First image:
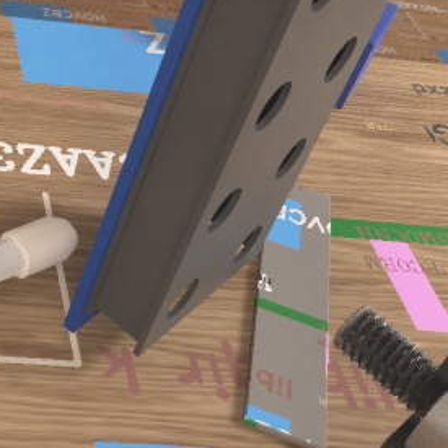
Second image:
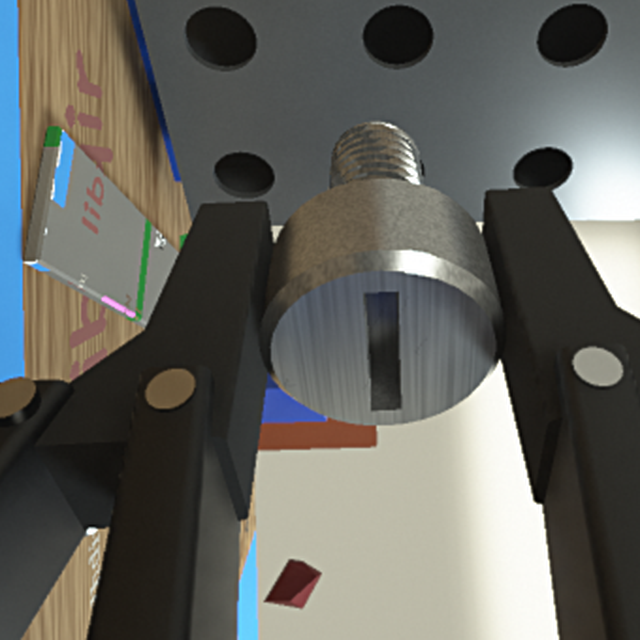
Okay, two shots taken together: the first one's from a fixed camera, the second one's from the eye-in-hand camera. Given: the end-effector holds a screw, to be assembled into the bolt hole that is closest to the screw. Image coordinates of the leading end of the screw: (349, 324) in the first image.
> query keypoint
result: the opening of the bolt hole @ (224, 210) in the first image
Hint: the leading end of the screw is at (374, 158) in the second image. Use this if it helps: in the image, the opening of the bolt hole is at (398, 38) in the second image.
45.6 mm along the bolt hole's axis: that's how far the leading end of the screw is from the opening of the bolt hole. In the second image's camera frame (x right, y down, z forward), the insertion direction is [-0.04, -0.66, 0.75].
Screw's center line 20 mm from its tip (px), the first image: (411, 376)
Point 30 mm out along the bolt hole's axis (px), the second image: (406, 111)
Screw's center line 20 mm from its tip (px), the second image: (377, 226)
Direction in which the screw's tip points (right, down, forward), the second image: [-0.04, -0.56, 0.83]
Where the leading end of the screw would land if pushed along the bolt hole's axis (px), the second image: (369, 35)
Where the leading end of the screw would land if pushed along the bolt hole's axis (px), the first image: (216, 226)
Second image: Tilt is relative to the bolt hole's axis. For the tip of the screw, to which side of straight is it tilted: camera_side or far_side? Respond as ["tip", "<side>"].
["tip", "far_side"]
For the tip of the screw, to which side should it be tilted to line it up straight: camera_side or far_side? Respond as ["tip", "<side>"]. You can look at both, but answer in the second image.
["tip", "camera_side"]
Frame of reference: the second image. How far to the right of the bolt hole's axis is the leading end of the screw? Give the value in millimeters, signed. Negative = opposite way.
-6.5
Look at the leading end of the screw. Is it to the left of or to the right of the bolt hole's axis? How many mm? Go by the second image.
6.5 mm left
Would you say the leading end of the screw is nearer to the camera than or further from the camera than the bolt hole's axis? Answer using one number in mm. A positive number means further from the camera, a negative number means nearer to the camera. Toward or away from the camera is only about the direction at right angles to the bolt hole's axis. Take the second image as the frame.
-1.3
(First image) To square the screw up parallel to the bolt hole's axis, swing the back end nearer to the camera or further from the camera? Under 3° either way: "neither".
Further
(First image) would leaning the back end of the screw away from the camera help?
yes
